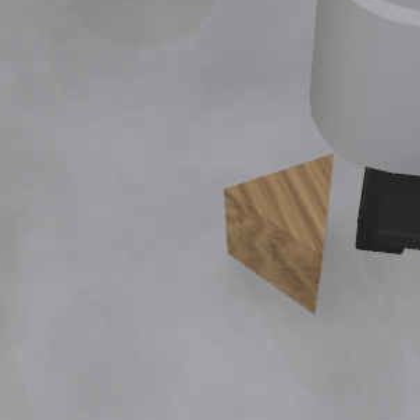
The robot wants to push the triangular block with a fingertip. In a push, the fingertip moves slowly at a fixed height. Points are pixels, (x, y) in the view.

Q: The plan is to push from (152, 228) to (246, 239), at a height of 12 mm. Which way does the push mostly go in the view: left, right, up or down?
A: right

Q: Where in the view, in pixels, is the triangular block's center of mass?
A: (291, 231)

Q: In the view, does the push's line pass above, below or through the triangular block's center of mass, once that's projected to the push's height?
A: Through it

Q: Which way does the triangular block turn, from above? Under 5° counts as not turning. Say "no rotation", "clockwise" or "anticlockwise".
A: no rotation
